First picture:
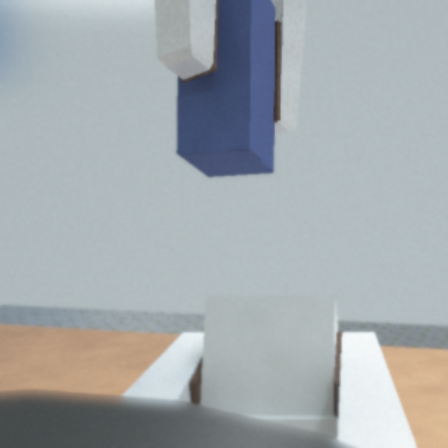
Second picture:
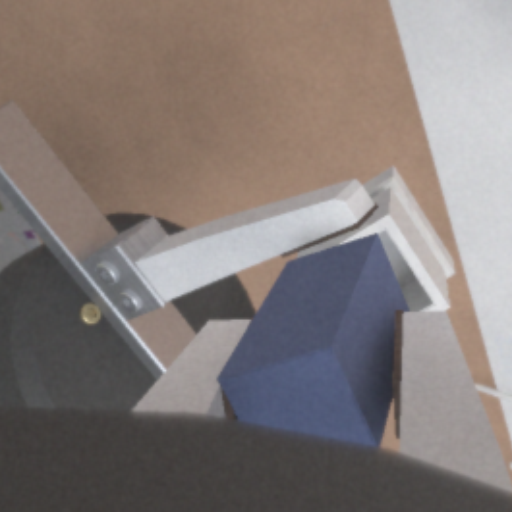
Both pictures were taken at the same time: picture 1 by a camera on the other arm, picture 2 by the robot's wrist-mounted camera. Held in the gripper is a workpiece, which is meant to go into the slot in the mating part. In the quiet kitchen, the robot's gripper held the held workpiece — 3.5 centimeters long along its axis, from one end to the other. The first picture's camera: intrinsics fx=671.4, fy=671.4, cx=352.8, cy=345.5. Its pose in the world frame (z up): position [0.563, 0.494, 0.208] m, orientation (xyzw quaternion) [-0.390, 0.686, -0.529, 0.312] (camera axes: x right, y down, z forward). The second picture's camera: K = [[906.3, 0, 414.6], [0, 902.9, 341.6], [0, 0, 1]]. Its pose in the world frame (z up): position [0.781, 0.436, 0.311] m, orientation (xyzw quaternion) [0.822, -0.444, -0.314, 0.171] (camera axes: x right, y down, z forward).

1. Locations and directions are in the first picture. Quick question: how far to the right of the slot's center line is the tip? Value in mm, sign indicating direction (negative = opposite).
-10.0
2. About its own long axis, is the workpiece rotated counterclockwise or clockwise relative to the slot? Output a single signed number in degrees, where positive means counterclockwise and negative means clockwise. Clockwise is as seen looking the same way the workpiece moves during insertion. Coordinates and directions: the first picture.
-11.1
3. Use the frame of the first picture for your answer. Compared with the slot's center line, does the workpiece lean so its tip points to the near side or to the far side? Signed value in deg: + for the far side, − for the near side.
8.1
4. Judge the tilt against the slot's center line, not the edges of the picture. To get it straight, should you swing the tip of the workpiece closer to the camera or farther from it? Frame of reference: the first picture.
closer
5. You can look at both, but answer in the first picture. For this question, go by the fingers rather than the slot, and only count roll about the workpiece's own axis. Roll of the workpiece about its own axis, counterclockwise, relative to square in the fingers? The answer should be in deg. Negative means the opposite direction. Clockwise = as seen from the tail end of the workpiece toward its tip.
18.1
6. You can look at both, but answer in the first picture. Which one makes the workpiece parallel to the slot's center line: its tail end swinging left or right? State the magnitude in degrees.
right, 1.3°
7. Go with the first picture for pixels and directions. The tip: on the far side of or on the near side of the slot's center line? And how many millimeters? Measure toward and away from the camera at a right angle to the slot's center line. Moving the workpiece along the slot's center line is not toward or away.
far side, 6.3 mm
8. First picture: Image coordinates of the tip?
[227, 164]
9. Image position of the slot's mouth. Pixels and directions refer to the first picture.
[277, 311]
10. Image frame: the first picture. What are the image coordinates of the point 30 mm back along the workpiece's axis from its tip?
[228, 14]
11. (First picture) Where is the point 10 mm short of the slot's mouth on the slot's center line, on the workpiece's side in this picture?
[278, 258]
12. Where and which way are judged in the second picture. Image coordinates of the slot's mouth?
[371, 290]
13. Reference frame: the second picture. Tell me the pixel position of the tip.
[351, 289]
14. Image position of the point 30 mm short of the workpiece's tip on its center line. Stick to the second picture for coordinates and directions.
[307, 393]
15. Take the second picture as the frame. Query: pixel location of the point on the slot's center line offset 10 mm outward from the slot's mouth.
[369, 310]
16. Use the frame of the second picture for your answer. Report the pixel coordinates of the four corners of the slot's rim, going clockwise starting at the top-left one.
[307, 276], [385, 230], [433, 304], [358, 347]
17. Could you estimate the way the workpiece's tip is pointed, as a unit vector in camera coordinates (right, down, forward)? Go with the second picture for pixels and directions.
[0.11, -0.47, 0.88]
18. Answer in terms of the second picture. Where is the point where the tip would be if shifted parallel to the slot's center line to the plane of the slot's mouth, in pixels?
[360, 229]
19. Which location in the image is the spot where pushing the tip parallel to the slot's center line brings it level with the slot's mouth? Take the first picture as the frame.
[221, 317]
